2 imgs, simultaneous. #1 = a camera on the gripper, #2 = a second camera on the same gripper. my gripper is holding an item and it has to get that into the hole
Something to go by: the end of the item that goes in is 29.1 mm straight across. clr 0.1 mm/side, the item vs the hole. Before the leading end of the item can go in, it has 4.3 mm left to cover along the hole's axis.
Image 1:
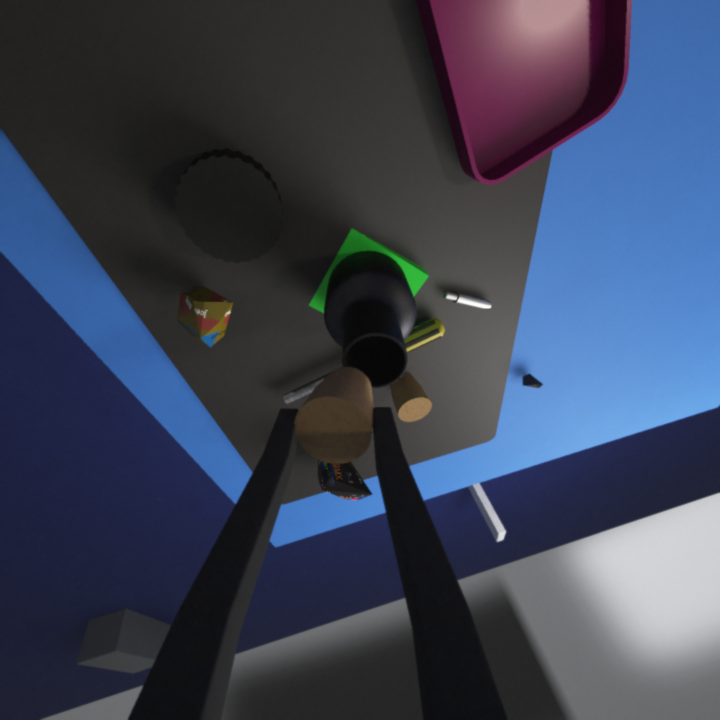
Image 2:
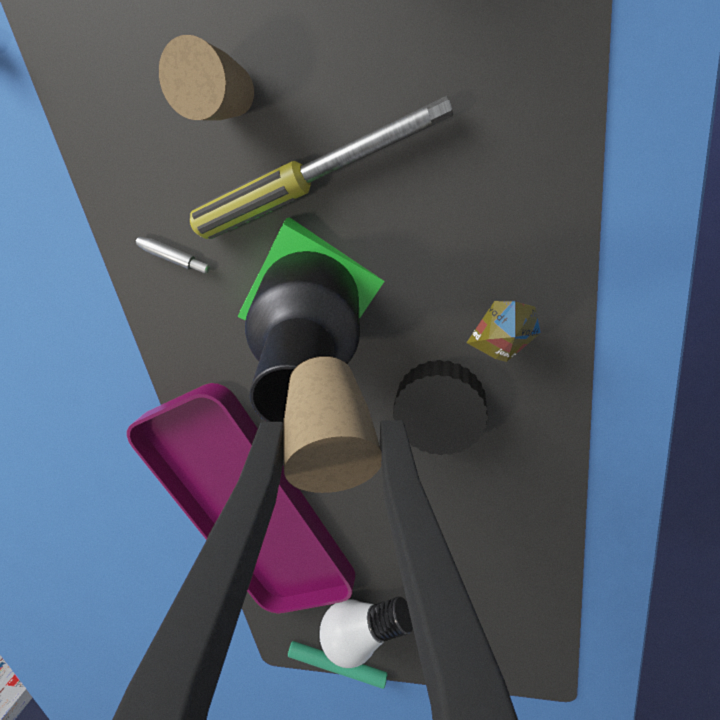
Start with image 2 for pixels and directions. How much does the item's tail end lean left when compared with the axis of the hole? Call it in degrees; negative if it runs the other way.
-11
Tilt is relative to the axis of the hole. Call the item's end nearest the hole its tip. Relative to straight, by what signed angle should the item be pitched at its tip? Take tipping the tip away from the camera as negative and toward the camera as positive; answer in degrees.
-9°
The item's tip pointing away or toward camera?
toward
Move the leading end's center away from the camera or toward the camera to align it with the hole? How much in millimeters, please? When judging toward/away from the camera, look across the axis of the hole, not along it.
15 mm away
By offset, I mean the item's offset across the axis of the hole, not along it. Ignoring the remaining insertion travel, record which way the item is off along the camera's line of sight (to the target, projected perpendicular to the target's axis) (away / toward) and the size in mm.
Toward, 15 mm
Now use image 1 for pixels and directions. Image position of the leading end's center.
(348, 388)
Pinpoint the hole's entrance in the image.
(375, 362)
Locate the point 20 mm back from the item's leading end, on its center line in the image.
(340, 408)
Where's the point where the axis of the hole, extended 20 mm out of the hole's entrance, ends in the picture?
(378, 387)
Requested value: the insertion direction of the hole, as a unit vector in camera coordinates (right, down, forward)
[-0.01, -0.54, 0.84]
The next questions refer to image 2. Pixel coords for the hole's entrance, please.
(290, 399)
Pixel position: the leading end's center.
(321, 379)
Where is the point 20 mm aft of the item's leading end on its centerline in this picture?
(327, 421)
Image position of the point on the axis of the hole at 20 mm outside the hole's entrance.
(283, 434)
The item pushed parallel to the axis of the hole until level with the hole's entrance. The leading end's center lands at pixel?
(322, 373)
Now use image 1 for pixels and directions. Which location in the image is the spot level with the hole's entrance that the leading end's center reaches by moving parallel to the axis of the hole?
(348, 383)
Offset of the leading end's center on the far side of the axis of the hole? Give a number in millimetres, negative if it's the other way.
12
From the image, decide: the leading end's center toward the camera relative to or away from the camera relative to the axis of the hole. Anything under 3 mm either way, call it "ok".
Away
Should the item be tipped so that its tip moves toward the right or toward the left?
Its tip should move toward the left.
